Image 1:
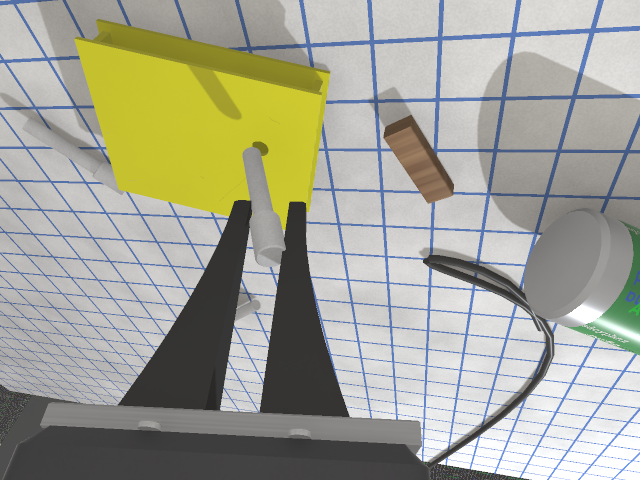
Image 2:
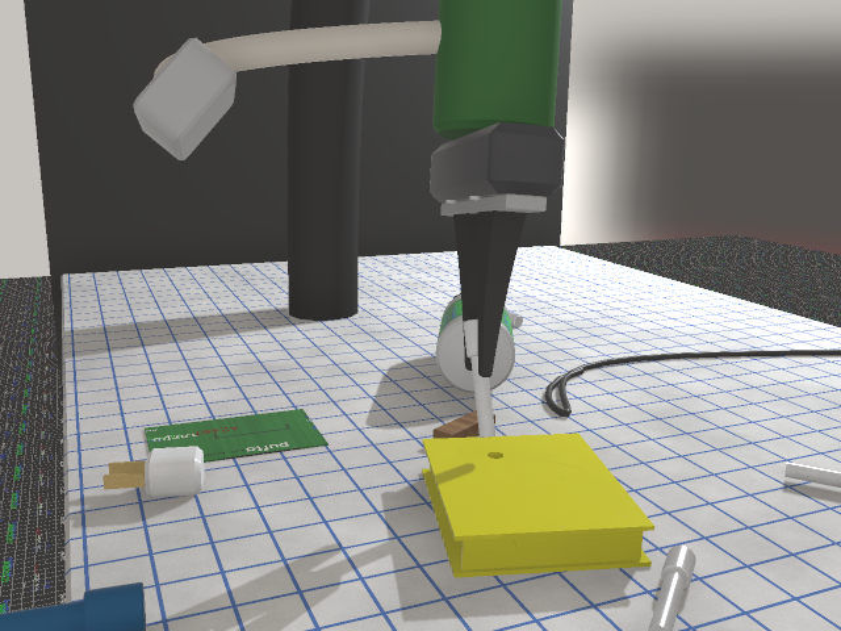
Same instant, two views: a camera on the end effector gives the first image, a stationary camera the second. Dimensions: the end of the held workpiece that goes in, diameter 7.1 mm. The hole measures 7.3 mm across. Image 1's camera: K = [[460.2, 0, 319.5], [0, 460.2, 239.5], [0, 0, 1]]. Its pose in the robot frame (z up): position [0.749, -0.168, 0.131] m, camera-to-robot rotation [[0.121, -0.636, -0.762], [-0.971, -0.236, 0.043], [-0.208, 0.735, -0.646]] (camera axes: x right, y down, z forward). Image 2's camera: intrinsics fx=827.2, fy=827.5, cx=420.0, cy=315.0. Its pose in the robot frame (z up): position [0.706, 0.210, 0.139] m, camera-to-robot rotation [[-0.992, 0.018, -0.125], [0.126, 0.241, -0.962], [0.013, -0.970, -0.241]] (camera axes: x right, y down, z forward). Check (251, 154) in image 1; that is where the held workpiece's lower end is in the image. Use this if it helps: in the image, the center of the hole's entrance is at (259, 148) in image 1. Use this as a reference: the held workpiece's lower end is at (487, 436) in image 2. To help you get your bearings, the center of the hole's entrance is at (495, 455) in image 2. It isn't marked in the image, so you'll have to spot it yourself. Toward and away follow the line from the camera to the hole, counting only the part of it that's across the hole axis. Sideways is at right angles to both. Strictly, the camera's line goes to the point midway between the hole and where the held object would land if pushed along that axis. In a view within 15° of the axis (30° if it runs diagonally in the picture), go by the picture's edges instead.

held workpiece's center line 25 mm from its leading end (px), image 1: (260, 198)
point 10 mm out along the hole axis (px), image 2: (496, 434)
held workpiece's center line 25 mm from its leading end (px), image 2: (481, 381)
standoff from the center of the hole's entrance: 9.2 mm
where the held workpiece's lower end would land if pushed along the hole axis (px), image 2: (487, 456)
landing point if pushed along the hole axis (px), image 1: (258, 140)
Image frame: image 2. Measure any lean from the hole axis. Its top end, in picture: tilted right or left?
left
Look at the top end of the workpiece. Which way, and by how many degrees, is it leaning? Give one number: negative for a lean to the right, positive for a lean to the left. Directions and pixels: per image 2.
+9°
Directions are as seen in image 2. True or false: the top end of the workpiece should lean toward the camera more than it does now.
True
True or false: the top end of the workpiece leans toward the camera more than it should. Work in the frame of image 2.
False
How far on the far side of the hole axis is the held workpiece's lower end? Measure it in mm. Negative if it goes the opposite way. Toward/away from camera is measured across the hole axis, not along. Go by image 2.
-1.5
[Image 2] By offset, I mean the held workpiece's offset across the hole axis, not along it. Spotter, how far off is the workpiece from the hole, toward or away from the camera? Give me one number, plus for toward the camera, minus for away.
+1.5 mm
